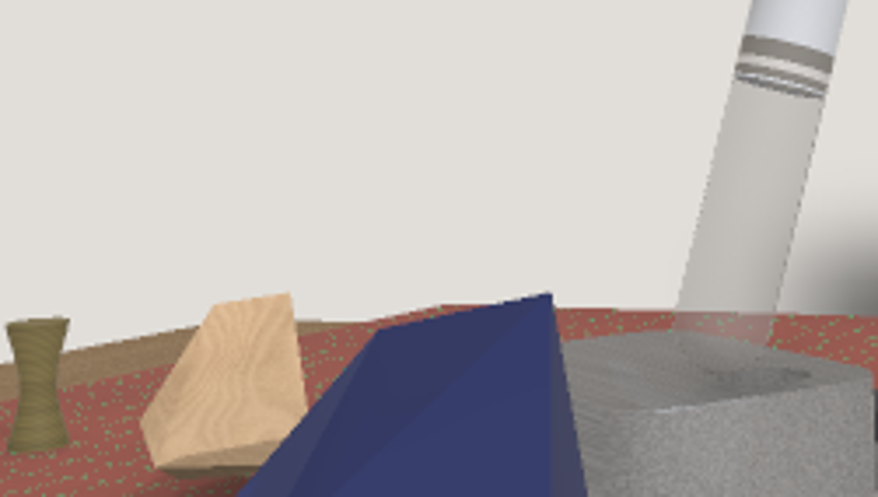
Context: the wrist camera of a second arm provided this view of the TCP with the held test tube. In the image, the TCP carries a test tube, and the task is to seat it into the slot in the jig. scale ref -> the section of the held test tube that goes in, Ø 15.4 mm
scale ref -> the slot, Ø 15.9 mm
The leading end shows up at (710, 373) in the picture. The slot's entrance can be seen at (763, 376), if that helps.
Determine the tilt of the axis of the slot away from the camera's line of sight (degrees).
80

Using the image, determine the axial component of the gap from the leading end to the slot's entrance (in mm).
2.6

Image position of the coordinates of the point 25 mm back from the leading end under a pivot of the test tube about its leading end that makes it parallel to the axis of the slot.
(705, 214)

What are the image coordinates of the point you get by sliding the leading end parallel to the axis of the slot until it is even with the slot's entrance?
(711, 389)

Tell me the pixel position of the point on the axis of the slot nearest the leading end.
(762, 360)

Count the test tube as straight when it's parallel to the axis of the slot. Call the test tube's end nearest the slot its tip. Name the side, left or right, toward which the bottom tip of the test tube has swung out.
left

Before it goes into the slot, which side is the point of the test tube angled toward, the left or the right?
It's angled toward the left.

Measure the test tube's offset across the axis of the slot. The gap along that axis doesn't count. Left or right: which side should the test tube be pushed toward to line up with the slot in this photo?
right

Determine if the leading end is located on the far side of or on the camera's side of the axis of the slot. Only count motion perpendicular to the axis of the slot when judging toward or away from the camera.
Camera's side

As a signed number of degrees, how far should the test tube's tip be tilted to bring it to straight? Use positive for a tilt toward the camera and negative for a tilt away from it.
-5°

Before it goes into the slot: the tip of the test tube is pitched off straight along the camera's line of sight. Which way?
Toward the lens

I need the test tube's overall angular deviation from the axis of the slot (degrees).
16
